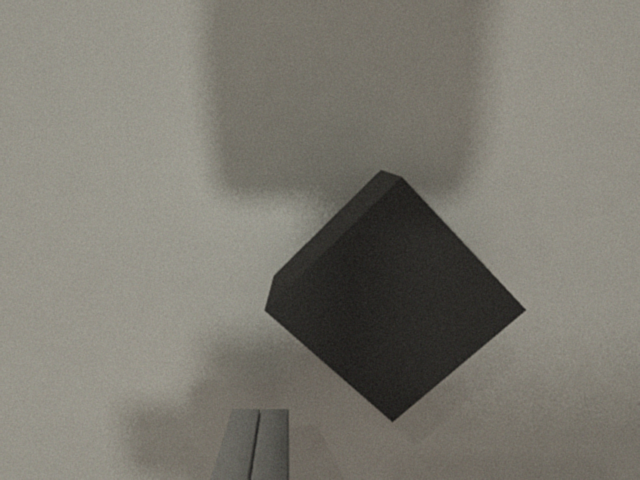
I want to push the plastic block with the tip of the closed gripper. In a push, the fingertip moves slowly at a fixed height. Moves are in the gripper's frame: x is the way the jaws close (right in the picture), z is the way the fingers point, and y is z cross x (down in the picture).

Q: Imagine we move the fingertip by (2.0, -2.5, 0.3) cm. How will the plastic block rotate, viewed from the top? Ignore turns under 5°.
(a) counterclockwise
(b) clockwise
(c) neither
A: c
